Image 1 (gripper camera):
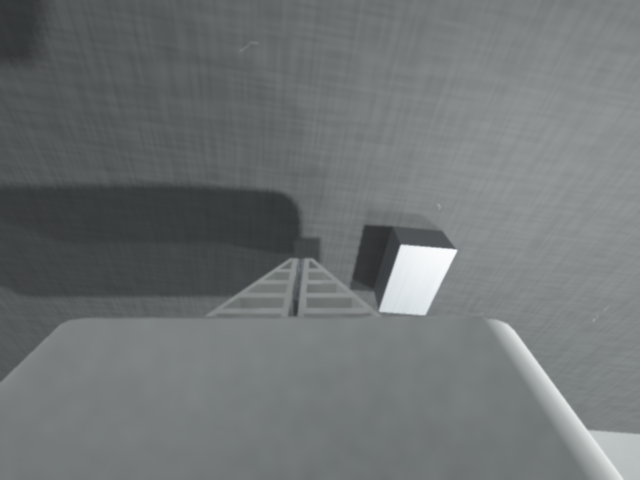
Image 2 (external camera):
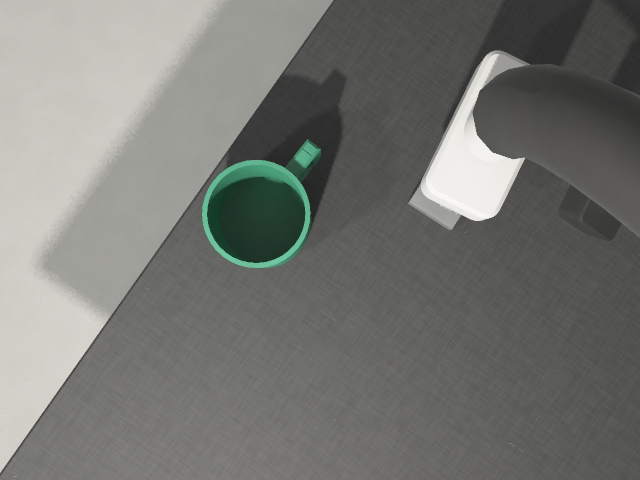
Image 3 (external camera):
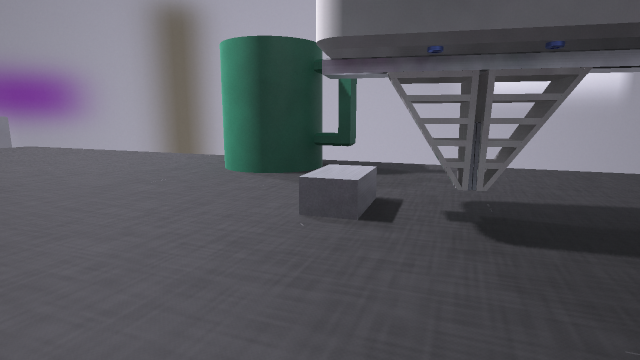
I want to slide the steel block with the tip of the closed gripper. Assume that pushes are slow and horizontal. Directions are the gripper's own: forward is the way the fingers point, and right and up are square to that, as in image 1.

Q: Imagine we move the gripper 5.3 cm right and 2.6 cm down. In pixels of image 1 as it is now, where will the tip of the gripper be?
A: (408, 307)

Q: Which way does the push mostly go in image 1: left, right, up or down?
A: right

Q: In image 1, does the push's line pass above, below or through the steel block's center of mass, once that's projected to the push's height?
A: Below it

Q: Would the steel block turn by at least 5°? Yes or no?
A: Yes

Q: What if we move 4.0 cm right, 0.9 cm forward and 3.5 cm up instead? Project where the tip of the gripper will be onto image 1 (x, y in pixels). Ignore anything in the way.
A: (398, 187)
